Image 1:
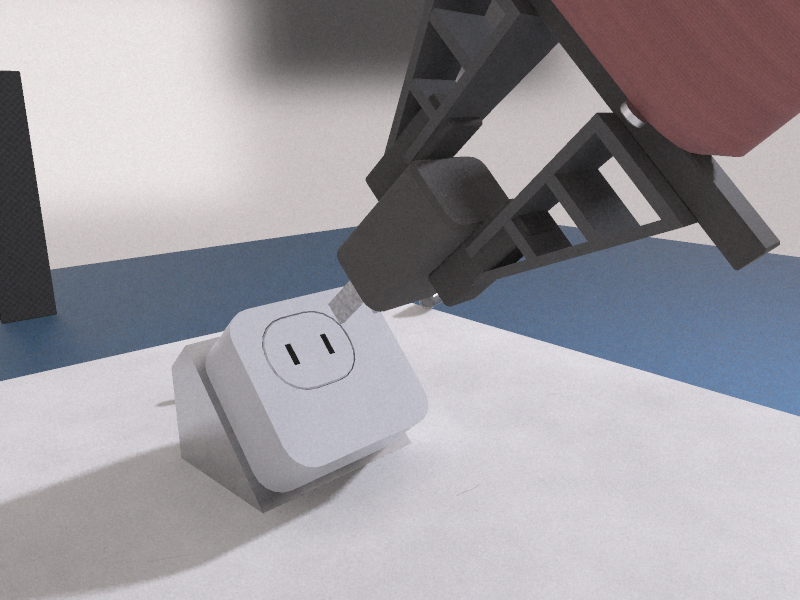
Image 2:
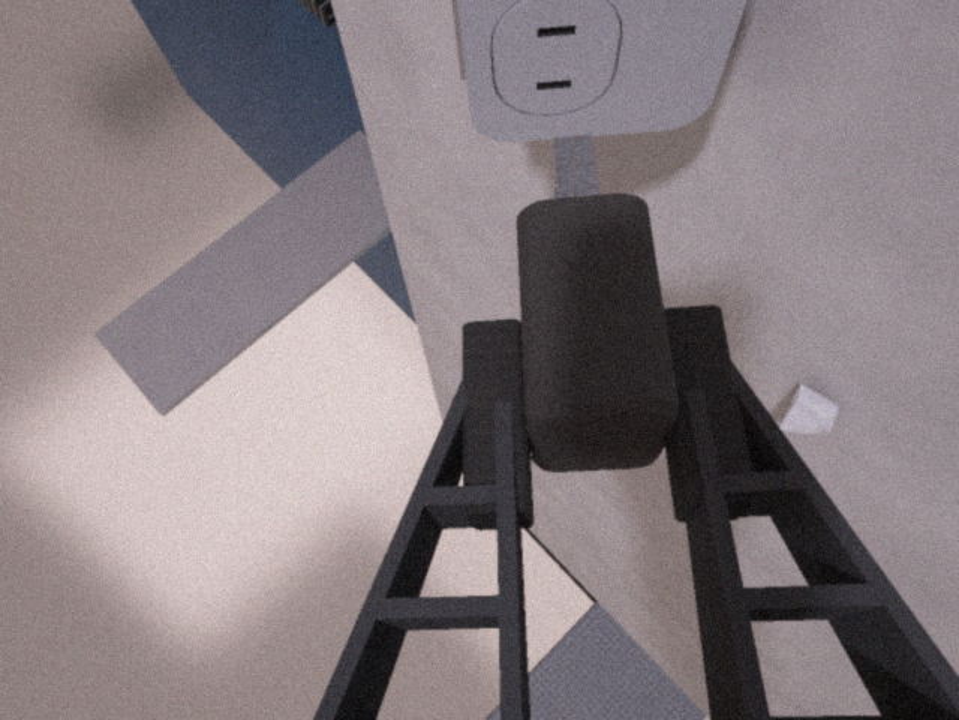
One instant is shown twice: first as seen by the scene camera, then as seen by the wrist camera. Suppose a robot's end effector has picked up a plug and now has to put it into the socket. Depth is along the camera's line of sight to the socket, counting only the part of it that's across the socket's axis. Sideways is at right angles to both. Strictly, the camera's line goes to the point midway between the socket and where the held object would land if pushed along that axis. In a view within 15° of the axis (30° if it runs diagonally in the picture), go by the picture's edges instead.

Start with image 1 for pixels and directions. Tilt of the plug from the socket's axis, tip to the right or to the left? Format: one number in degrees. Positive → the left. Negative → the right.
0.6

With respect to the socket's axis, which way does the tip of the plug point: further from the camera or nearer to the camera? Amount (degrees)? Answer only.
nearer, 3.4°

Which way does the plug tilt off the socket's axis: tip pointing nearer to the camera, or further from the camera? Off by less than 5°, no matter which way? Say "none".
none

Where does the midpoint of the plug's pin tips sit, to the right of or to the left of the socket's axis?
right

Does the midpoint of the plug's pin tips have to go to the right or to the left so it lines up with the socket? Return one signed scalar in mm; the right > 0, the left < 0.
-1

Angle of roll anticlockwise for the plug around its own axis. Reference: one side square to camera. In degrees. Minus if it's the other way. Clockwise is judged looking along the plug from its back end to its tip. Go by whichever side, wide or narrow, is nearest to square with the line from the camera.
-21.6

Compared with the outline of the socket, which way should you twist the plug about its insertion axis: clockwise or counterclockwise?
Twist it clockwise.
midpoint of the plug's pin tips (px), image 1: (352, 309)
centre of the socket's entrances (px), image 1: (310, 348)
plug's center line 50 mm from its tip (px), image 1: (465, 191)
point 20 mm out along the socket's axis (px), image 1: (341, 315)
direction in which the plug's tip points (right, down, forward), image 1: [-0.55, 0.53, 0.64]
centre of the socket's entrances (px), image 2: (555, 59)
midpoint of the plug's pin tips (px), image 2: (572, 164)
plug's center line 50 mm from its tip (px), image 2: (598, 440)
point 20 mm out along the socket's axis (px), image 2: (564, 145)
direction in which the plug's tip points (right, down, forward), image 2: [-0.01, -0.90, 0.43]
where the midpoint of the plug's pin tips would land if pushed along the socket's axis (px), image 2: (560, 56)
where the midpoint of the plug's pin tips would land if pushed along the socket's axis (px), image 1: (313, 351)
